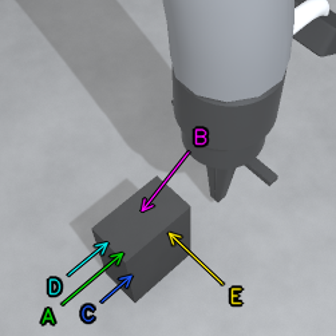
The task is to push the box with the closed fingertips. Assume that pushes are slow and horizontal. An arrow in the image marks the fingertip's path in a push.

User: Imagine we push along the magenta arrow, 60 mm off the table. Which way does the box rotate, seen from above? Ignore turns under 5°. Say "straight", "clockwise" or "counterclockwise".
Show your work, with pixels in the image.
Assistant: The push goes from [188, 152] to [142, 210].
In the image, it goes mostly down.
The center of mass is at [145, 242]. Projected to the push's height, it's at [143, 231].
The push's line passes left of the center of mass.
Pushing down, left of the center of mass, turns it counterclockwise.
Answer: counterclockwise
